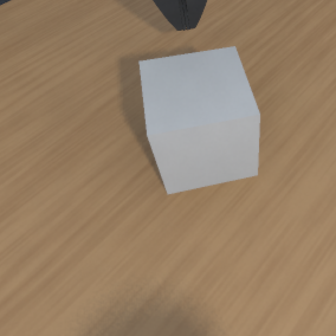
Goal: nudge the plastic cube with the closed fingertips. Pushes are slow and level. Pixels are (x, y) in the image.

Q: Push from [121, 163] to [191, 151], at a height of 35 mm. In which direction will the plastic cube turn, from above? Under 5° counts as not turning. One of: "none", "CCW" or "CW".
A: CCW
